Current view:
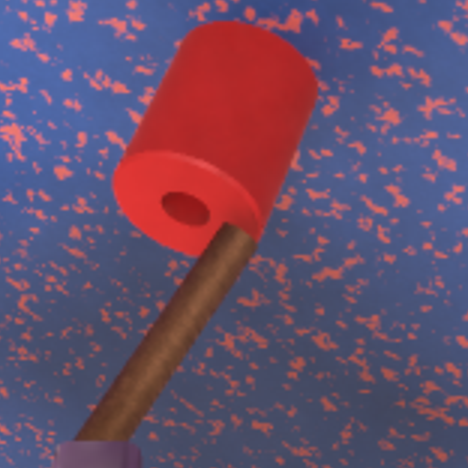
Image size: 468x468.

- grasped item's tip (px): (240, 235)
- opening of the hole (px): (185, 209)
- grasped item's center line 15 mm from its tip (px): (143, 378)
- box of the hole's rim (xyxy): [160, 191, 210, 226]
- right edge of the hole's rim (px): (209, 219)
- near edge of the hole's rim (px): (191, 195)
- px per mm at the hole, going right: 10.4
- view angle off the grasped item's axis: 76°
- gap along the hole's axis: 2.8 mm
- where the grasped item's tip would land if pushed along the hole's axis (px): (250, 210)
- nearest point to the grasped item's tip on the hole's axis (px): (174, 233)

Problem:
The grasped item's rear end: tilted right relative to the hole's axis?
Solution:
no

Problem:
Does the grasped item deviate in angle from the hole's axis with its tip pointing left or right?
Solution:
right

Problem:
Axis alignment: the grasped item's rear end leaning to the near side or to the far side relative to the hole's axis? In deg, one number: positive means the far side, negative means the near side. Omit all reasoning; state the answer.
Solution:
19

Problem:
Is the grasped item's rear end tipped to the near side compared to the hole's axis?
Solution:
no

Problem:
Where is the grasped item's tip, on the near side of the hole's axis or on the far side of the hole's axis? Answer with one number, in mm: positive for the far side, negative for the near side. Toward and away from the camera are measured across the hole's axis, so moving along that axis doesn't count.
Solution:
-4.1
